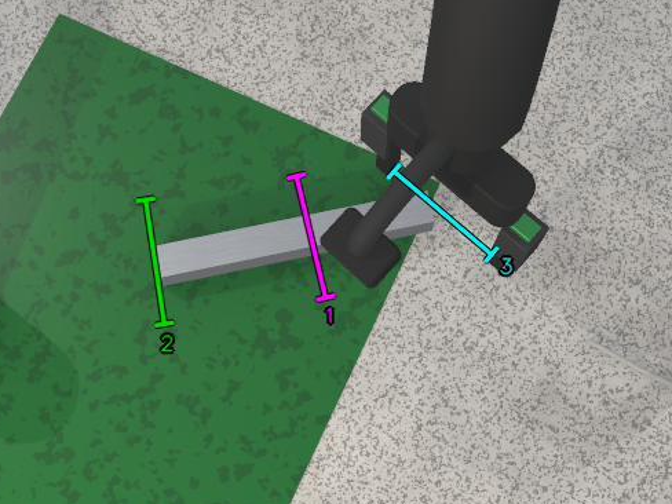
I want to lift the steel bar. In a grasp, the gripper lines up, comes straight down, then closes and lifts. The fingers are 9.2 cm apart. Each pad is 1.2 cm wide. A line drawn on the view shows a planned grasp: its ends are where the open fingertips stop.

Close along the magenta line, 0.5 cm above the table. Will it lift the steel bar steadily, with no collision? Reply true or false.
true
